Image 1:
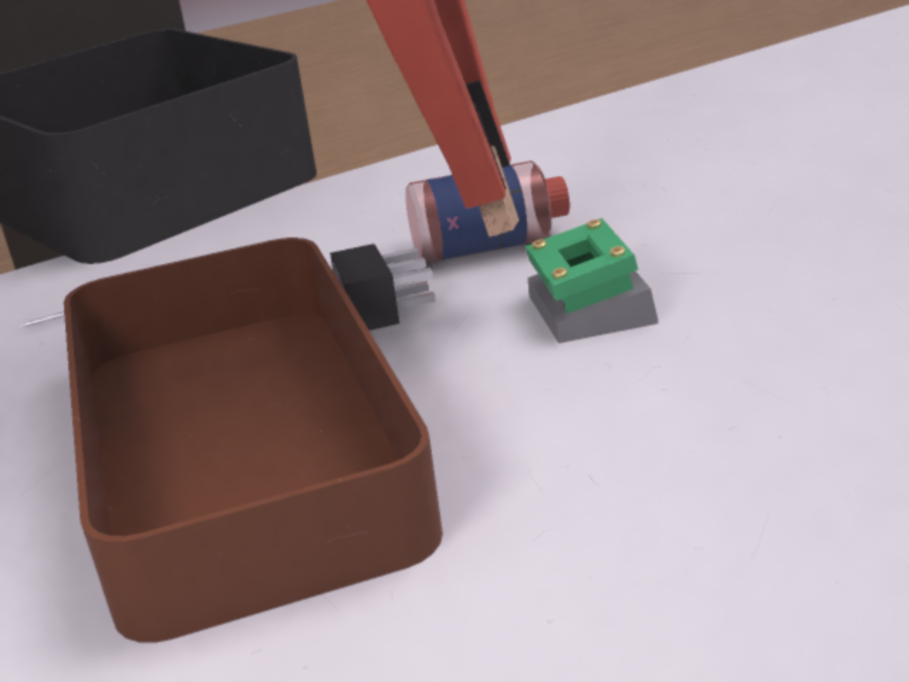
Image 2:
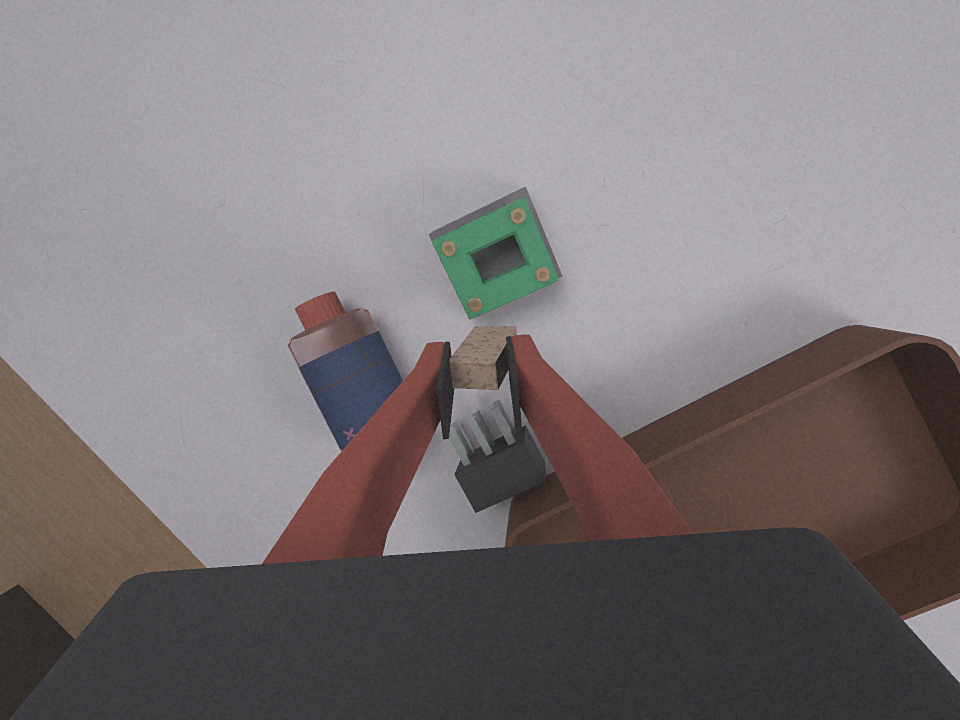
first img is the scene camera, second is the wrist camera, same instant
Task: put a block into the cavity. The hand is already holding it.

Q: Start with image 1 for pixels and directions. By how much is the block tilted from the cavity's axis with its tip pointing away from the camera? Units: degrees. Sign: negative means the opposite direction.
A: -15.0

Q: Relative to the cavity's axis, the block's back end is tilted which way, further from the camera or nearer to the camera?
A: further

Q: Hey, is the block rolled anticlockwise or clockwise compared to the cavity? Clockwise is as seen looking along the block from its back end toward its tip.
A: clockwise

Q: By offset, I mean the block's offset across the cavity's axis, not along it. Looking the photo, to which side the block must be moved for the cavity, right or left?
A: Right

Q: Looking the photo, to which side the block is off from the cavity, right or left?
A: Left

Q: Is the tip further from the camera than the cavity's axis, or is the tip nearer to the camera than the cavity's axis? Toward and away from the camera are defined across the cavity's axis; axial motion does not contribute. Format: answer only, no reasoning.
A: further

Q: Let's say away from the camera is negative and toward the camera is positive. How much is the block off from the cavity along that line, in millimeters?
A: -8.1 mm
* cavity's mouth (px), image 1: (578, 250)
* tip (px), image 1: (504, 228)
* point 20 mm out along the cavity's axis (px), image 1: (567, 210)
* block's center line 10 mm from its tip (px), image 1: (497, 207)
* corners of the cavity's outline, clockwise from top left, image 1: (556, 247), (586, 236), (601, 254), (570, 265)
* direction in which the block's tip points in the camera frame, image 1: [0.32, 0.91, 0.26]
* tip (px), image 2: (496, 338)
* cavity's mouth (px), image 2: (498, 260)
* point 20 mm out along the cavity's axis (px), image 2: (498, 268)
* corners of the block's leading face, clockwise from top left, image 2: (475, 325), (516, 325), (518, 350), (478, 349)
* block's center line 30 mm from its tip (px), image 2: (476, 370)
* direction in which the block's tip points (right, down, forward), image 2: [0.28, -0.42, 0.86]
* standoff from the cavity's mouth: 16.2 mm
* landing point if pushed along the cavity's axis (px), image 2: (497, 326)
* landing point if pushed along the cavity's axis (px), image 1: (514, 260)

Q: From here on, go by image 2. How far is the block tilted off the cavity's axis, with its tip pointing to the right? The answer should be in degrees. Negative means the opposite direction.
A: 13.9

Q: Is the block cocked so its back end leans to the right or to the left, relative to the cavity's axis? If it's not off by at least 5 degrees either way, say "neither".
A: left
